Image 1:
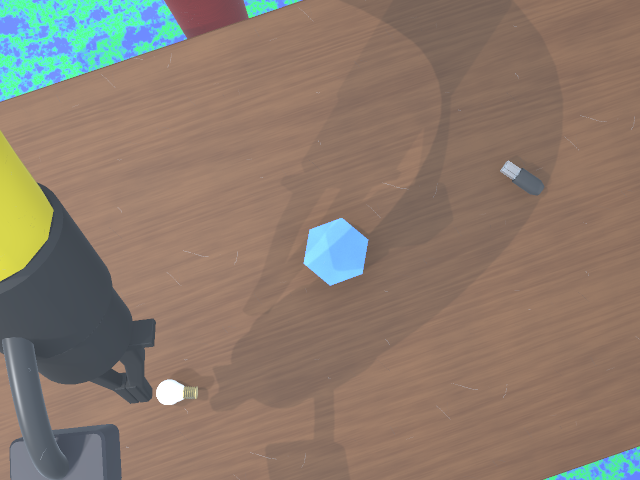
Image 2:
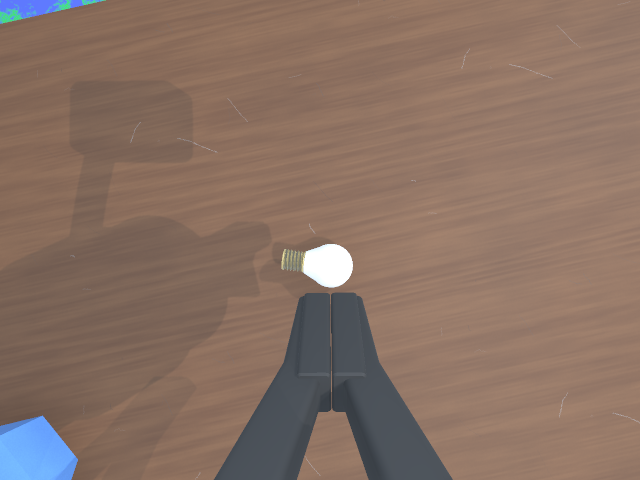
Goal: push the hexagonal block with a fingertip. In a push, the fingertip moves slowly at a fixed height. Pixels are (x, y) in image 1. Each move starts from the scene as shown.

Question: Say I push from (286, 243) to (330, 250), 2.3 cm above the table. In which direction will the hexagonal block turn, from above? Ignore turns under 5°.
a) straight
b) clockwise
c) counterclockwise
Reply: a

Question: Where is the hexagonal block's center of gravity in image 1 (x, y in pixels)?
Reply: (335, 251)

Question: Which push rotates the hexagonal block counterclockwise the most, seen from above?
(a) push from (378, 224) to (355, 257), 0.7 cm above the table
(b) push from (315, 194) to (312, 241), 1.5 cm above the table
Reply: (b)
